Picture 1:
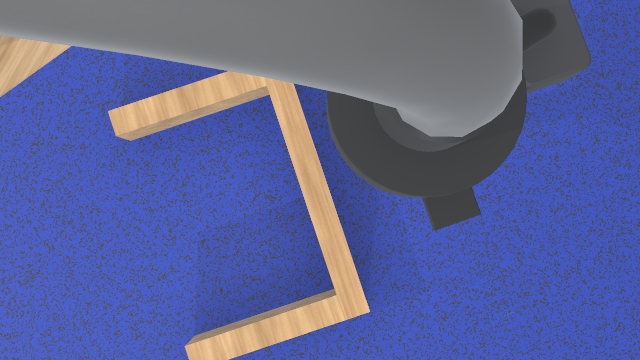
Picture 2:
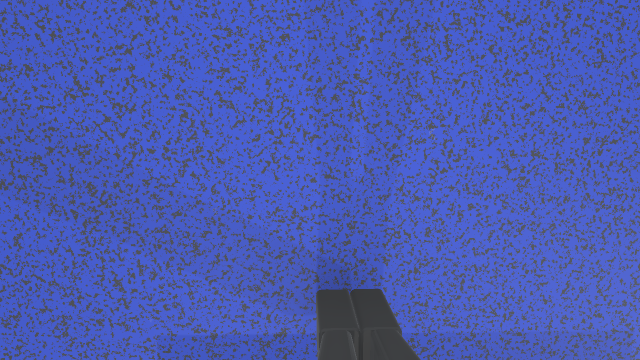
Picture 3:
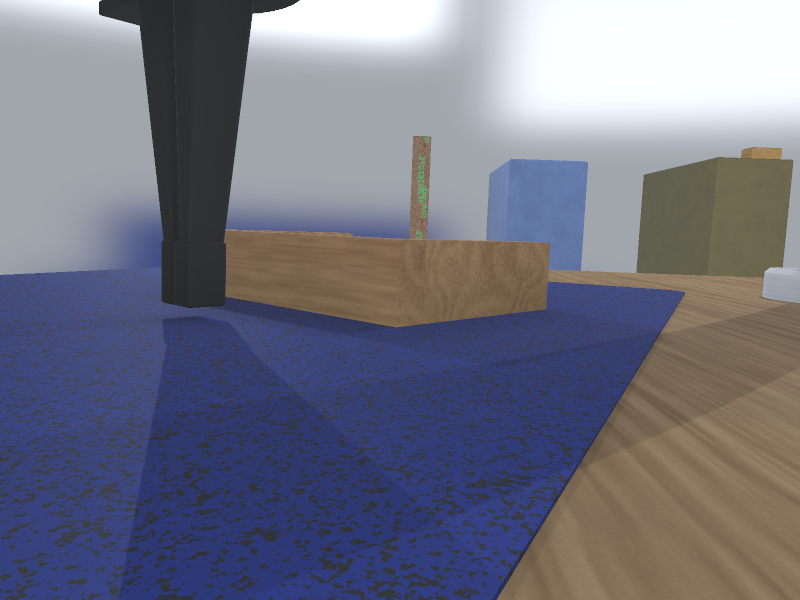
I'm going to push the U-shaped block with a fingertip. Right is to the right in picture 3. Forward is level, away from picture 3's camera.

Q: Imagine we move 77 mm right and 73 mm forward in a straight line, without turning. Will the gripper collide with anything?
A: Yes
